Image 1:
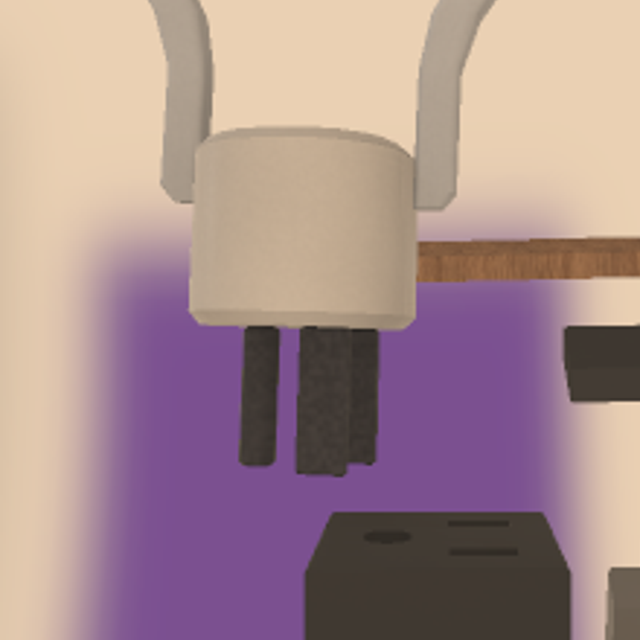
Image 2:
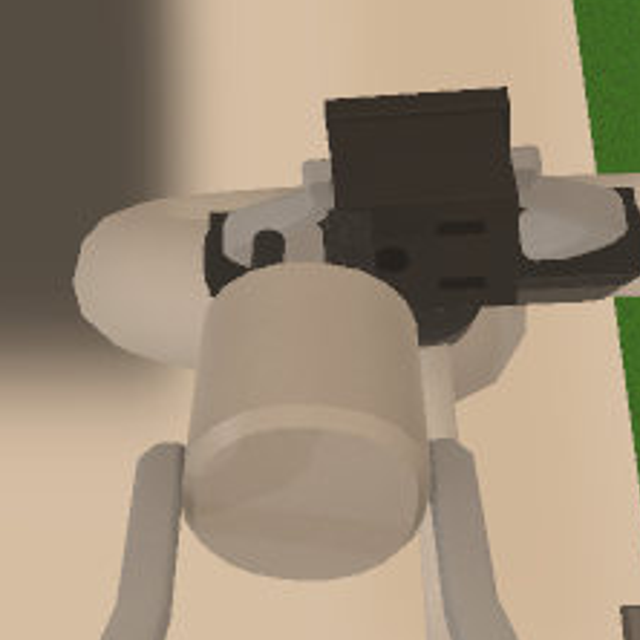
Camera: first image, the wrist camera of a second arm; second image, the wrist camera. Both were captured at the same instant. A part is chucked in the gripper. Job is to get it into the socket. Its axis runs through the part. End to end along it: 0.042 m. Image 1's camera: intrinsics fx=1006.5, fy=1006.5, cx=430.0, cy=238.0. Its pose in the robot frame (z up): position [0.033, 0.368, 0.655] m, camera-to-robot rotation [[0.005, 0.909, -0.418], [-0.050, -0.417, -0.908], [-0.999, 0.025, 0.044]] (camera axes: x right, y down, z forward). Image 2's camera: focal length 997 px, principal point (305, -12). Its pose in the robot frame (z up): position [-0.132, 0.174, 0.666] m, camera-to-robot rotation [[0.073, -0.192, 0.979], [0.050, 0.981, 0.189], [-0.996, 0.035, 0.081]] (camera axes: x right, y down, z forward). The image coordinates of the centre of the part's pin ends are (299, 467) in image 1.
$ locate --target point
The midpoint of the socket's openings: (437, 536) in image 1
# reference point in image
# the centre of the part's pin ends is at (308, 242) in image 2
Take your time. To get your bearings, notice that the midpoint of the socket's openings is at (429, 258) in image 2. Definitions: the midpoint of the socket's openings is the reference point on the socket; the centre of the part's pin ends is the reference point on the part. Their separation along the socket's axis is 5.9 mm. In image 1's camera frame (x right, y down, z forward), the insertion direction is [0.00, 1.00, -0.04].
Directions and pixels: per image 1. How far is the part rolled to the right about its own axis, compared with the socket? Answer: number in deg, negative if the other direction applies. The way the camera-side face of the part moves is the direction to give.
-13
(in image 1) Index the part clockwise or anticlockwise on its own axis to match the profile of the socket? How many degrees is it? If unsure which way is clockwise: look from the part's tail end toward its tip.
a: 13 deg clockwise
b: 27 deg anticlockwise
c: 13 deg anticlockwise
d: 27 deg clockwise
c
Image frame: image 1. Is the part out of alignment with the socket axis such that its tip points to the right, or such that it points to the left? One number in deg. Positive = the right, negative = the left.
-1
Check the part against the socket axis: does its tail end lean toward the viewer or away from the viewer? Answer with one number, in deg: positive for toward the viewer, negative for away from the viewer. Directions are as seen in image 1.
-4
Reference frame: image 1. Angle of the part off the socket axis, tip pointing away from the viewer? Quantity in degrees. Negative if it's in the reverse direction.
-4
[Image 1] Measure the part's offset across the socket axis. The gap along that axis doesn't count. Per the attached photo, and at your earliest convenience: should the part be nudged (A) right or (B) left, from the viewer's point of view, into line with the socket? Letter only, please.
A
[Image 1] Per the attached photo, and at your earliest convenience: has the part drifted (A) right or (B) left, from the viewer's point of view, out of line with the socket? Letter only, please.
B
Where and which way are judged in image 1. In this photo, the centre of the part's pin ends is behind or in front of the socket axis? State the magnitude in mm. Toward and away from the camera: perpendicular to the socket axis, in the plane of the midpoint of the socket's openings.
13 mm behind
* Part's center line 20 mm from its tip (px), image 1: (305, 311)
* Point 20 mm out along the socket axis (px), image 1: (437, 365)
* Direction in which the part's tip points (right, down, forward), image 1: [-0.02, 0.99, -0.10]
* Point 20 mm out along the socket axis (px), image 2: (440, 368)
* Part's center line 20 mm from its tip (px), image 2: (307, 351)
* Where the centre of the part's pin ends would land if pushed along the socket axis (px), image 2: (309, 212)
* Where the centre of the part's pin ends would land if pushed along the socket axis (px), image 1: (299, 513)
